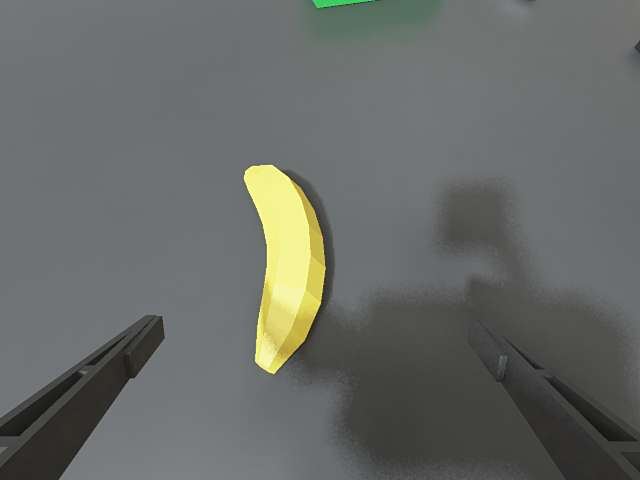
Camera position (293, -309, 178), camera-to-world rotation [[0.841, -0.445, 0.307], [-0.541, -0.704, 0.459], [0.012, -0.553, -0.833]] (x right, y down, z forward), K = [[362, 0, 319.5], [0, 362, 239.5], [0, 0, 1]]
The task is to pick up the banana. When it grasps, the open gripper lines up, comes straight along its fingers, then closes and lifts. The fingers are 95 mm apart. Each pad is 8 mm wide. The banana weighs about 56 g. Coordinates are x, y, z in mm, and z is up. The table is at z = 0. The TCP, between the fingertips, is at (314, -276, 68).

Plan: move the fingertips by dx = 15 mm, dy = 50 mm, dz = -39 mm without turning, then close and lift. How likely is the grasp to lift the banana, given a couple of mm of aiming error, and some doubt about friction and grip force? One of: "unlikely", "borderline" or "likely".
unlikely

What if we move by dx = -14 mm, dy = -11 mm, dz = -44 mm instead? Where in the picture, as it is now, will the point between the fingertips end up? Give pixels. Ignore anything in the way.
(301, 410)

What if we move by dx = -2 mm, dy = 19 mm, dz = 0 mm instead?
(280, 284)
